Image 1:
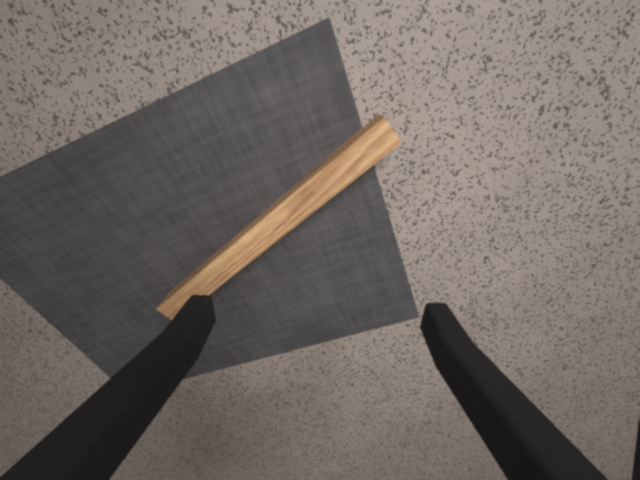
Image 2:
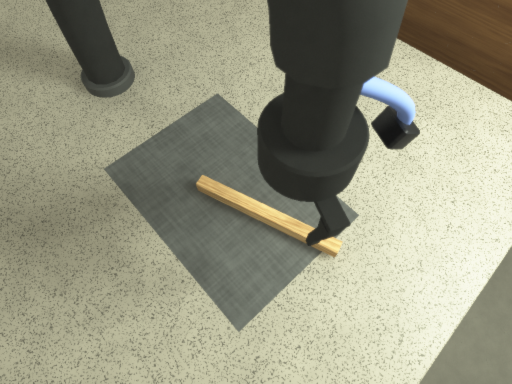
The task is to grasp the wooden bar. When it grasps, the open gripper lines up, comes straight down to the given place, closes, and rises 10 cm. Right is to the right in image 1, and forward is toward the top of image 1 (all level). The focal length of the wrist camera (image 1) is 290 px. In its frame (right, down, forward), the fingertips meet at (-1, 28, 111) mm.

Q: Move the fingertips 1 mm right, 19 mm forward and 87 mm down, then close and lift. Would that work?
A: No.

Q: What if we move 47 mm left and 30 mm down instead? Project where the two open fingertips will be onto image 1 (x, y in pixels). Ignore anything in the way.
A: (138, 264) and (305, 270)

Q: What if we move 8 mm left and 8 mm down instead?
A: (201, 295) and (396, 301)

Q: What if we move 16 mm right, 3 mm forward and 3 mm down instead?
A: (256, 299) and (462, 306)

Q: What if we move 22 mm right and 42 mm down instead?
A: (285, 253) and (441, 258)

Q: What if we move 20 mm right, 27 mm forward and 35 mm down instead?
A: (273, 209) and (454, 215)

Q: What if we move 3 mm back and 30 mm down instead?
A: (236, 271) and (402, 276)
